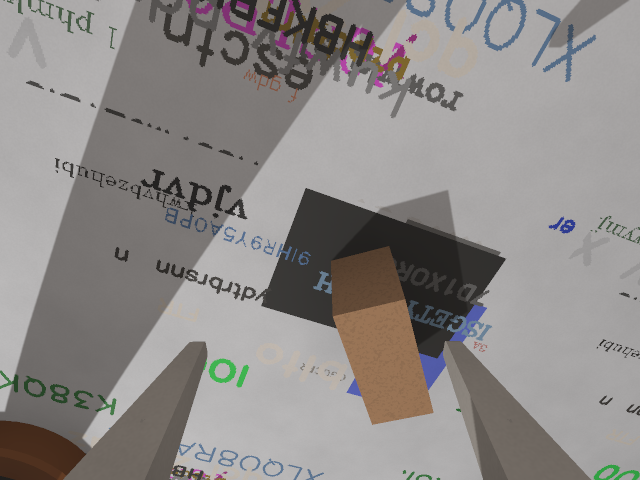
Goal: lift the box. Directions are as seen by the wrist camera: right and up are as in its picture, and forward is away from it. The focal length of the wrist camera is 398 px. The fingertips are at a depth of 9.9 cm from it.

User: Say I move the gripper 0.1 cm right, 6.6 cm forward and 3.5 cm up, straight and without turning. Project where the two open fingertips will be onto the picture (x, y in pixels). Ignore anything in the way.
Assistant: [253, 220] and [395, 219]

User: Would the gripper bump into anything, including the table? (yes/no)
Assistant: no

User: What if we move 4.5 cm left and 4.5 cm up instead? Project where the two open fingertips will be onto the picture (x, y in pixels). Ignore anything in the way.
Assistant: [25, 167] and [261, 165]

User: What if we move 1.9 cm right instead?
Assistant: [281, 349] and [519, 349]
